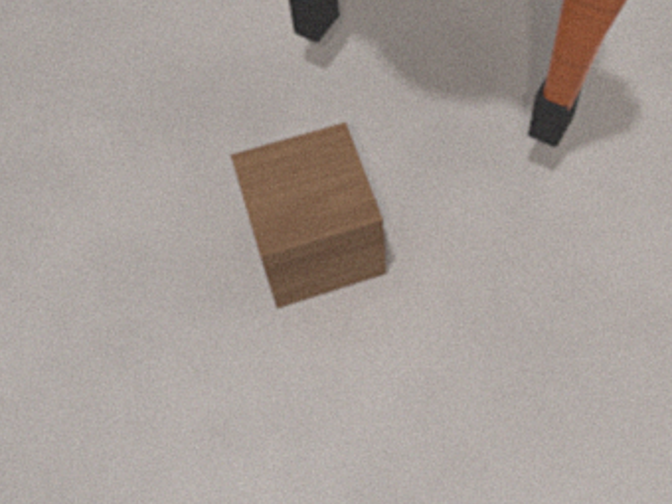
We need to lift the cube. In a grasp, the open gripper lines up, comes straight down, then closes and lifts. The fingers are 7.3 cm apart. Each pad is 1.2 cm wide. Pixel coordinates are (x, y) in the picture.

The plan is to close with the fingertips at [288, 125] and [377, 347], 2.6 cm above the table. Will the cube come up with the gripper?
Yes.
